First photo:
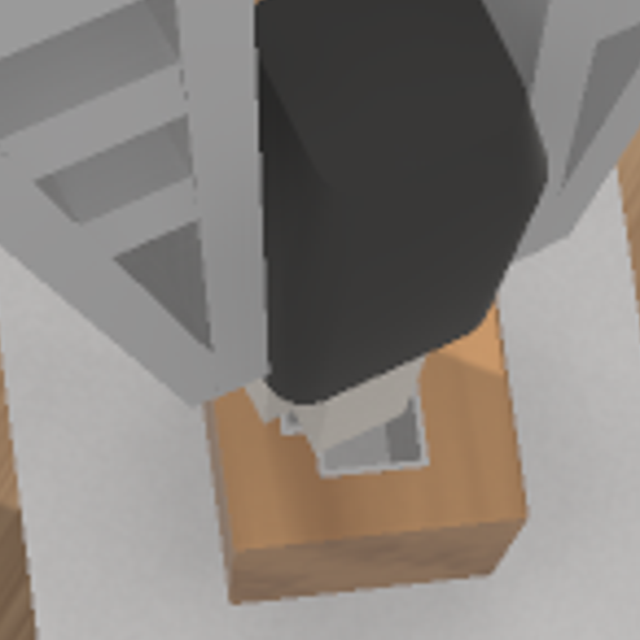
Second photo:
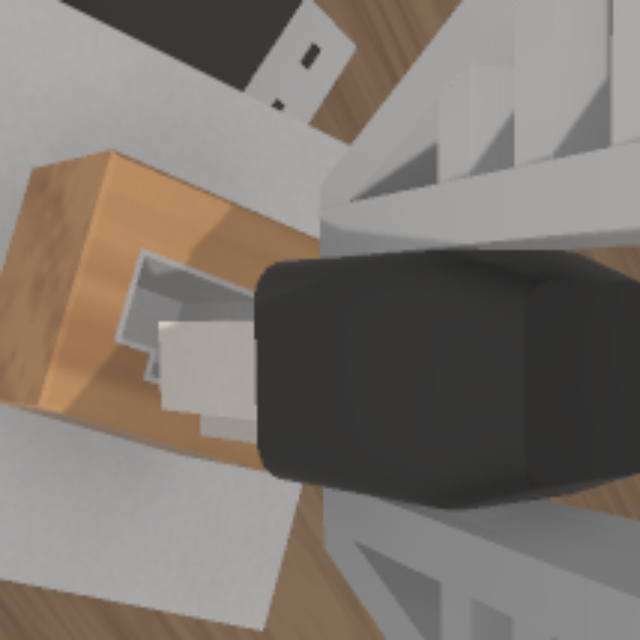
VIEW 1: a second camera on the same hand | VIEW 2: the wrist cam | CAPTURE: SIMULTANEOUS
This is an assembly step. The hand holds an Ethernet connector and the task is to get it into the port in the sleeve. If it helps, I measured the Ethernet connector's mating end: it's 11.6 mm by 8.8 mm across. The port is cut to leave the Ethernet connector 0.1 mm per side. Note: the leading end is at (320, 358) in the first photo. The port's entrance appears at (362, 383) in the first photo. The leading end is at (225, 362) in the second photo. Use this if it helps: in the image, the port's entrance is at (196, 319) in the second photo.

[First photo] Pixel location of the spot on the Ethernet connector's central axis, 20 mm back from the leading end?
(349, 231)

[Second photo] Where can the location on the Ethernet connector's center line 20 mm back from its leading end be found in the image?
(382, 370)

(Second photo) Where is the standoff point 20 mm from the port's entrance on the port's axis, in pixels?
(334, 321)

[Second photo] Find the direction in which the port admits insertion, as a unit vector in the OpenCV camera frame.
[-0.58, -0.07, 0.81]

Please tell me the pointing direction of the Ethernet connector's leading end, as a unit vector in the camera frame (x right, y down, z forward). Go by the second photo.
[-0.59, -0.07, 0.80]

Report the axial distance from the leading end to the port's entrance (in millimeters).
6.4

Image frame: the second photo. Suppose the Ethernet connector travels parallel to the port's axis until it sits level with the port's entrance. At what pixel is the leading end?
(186, 359)

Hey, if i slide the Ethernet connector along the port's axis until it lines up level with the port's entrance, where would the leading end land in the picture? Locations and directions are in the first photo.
(314, 391)

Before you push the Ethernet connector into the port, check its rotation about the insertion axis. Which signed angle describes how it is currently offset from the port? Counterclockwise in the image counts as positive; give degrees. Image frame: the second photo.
+19°

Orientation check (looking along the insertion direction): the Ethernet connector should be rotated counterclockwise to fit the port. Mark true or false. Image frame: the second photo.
False

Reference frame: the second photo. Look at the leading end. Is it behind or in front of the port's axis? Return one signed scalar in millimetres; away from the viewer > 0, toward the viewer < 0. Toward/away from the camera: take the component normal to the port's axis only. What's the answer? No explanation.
-0.7

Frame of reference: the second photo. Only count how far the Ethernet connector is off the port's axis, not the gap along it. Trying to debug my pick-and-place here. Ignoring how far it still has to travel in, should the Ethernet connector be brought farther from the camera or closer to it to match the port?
Farther
